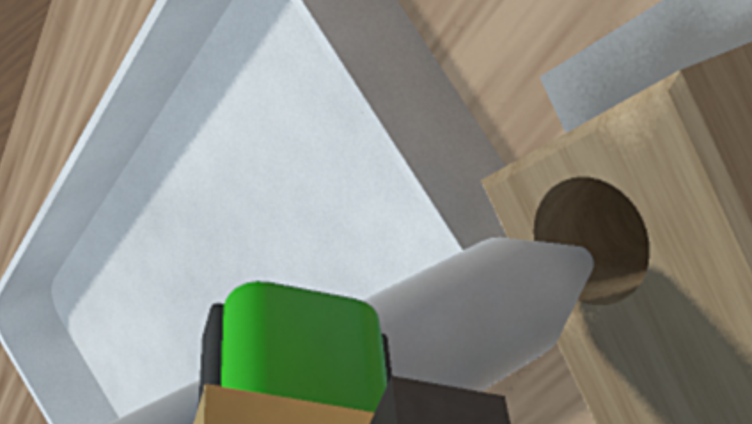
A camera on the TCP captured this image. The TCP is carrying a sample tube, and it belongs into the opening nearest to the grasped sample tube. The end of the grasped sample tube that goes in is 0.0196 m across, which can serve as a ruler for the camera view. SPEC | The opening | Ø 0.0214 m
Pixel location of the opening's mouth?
(589, 242)
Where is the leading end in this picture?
(580, 261)
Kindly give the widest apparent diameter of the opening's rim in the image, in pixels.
133 px
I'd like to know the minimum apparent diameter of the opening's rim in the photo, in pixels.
111 px
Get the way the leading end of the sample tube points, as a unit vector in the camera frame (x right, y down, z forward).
[0.74, -0.39, 0.54]
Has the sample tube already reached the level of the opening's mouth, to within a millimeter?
yes
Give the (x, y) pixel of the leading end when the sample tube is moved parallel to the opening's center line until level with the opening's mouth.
(581, 260)
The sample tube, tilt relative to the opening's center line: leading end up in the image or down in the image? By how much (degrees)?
0 degrees
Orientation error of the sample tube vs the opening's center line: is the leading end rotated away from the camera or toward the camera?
toward
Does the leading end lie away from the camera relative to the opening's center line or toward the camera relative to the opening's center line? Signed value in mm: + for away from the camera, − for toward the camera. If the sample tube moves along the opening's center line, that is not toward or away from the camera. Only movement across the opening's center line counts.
3
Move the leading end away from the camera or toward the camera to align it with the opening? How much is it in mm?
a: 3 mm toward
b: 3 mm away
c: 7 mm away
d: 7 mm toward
a
